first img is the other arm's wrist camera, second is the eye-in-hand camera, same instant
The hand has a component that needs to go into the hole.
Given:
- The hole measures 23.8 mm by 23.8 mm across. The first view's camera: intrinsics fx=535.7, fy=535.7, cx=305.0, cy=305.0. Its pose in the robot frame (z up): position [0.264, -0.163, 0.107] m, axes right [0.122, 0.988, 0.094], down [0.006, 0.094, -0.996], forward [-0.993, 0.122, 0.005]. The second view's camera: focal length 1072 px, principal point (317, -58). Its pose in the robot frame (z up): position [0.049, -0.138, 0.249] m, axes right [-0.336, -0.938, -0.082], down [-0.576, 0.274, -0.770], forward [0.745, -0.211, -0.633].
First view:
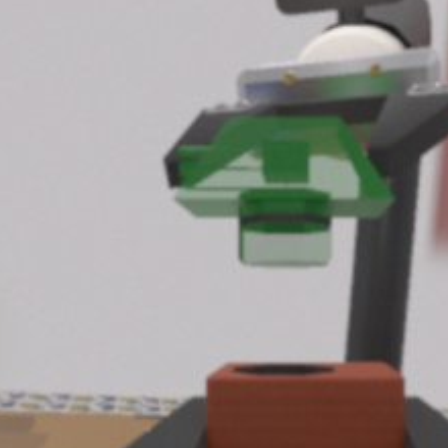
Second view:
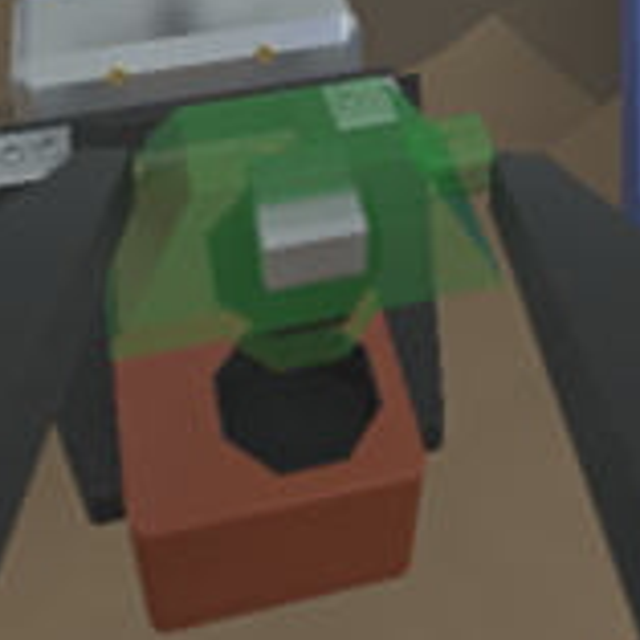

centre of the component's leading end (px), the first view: (285, 264)
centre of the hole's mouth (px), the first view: (283, 369)
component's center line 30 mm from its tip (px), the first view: (285, 142)
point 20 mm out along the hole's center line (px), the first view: (283, 286)
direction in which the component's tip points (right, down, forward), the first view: [0.00, 1.00, 0.00]
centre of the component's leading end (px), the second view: (293, 296)
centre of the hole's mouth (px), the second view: (296, 389)
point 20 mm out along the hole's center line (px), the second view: (296, 315)
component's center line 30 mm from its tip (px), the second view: (292, 152)
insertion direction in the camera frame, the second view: [-0.01, 0.79, 0.62]
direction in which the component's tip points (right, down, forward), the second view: [-0.01, 0.79, 0.62]
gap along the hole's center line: 25 mm
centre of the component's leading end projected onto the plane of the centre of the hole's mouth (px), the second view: (294, 393)
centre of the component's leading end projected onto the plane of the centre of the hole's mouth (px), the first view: (285, 368)
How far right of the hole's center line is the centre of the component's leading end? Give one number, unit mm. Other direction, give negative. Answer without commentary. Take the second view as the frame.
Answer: 0
